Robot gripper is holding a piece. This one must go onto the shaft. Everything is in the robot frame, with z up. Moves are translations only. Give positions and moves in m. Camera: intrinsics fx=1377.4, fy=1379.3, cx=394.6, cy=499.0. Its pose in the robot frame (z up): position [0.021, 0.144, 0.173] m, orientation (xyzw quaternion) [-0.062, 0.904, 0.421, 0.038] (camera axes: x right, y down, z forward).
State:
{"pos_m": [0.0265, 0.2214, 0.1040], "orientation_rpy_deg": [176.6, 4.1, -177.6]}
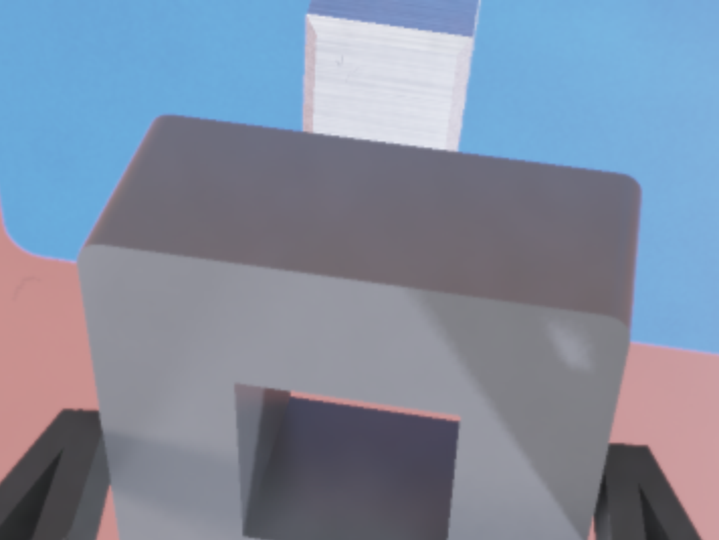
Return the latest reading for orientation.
[176.6, 4.1, -177.6]
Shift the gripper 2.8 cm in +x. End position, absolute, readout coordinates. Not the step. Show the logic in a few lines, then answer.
Now at [0.0265, 0.2214, 0.1040]
Move by [0.0280, 0.0000, 0.0000]
x: 0.0265 + 0.0280 = 0.0545
y: 0.2214 + 0.0000 = 0.2214
z: 0.1040 + 0.0000 = 0.1040
Final answer: [0.0545, 0.2214, 0.1040]
